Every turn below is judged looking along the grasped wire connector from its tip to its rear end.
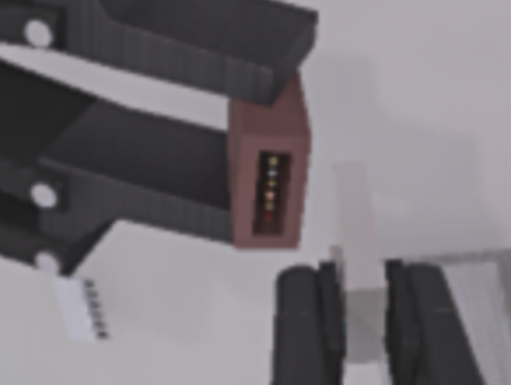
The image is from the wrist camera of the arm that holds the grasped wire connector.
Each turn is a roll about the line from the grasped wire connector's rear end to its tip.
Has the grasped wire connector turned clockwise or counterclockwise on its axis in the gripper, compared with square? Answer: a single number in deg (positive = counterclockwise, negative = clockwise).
-5
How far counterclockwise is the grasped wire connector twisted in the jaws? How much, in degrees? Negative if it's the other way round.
-5
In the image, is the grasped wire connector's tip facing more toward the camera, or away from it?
away
